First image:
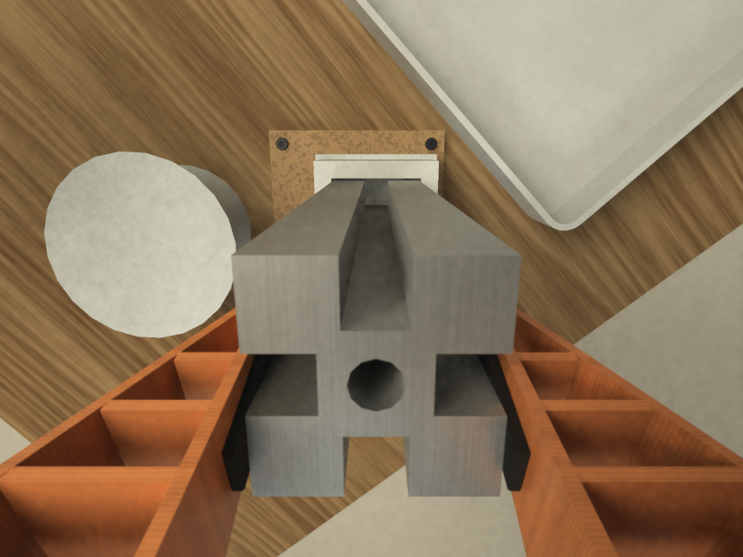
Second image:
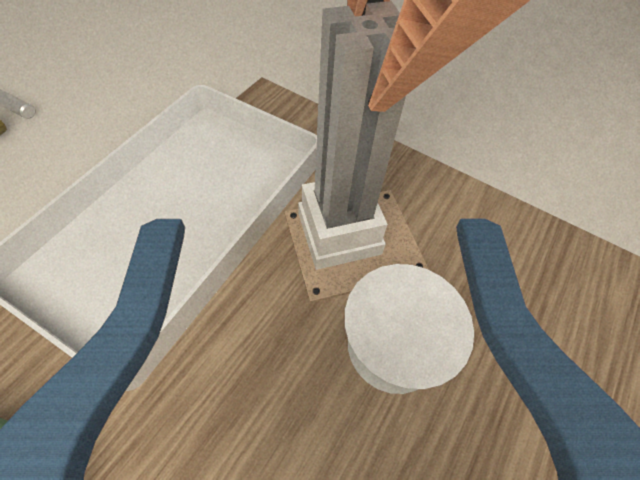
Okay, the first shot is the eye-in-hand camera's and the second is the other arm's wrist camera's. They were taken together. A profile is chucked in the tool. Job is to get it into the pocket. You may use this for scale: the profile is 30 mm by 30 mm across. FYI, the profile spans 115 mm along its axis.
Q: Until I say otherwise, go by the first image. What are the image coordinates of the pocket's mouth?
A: (376, 223)

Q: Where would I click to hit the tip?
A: (376, 223)

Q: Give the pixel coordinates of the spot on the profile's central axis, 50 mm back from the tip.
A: (376, 254)

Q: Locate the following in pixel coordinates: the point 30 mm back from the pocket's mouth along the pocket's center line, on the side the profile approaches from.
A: (376, 239)

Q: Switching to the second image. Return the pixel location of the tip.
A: (343, 203)

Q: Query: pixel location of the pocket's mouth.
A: (343, 204)

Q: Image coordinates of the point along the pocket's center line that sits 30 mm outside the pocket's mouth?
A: (348, 172)

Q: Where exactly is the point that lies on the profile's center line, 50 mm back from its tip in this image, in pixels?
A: (352, 146)

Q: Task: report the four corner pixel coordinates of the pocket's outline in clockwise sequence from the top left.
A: (313, 189), (358, 181), (375, 218), (326, 229)

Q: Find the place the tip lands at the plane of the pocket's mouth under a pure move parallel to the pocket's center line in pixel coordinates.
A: (343, 204)

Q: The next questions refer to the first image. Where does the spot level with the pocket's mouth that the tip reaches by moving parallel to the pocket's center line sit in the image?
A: (376, 223)

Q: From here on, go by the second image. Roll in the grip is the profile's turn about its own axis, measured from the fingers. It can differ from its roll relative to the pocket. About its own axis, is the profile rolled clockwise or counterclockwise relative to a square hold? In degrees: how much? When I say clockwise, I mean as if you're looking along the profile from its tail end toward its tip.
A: 0°

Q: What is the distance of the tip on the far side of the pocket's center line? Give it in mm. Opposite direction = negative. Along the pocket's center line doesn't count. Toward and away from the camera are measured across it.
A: 0

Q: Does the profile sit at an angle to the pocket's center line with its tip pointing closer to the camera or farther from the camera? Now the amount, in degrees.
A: 0°

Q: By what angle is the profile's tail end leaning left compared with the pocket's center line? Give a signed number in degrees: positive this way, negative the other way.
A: 0

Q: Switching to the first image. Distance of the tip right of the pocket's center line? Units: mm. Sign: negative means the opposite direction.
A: 0

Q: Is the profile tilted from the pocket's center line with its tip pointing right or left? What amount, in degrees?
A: 0°
